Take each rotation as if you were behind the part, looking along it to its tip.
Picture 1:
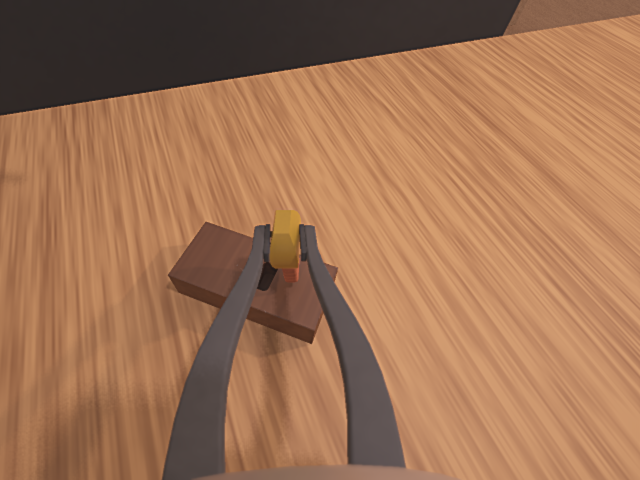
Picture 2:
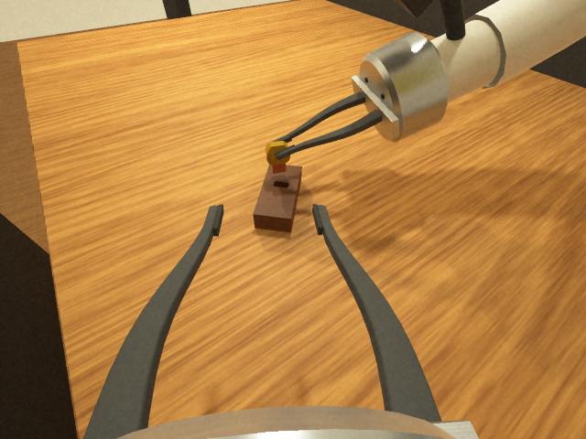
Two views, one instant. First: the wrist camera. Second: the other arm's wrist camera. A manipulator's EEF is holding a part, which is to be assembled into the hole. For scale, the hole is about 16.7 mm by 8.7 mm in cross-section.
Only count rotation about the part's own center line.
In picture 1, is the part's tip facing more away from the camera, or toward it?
Away
